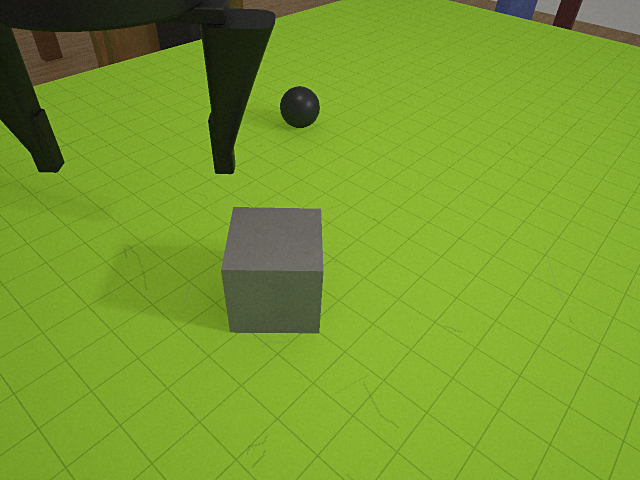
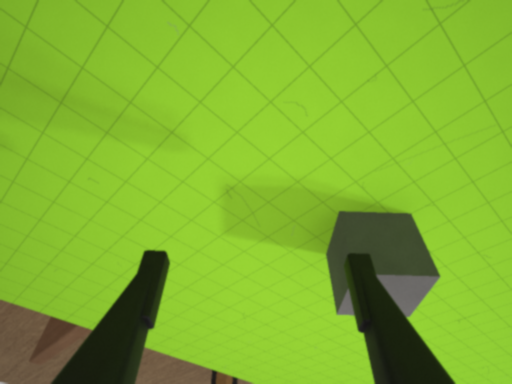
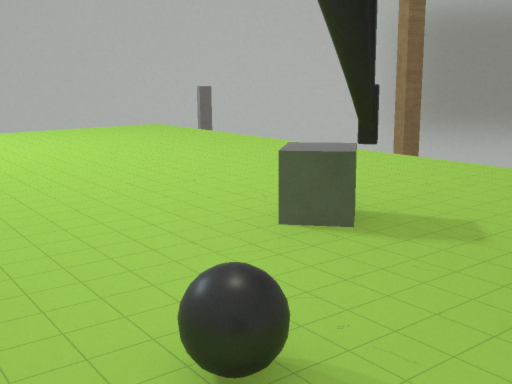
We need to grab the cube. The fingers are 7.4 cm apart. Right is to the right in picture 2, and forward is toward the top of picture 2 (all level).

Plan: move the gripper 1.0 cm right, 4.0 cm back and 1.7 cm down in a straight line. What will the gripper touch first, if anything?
The cube
